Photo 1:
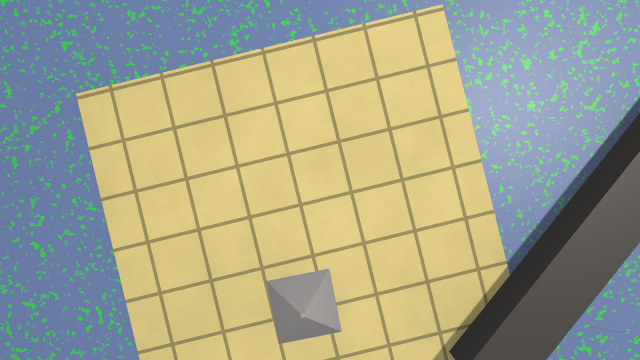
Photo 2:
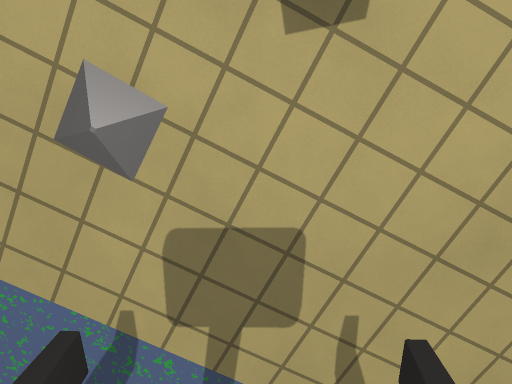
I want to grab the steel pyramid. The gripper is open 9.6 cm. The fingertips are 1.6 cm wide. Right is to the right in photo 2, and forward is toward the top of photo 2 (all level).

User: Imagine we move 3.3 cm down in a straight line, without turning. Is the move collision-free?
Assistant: Yes
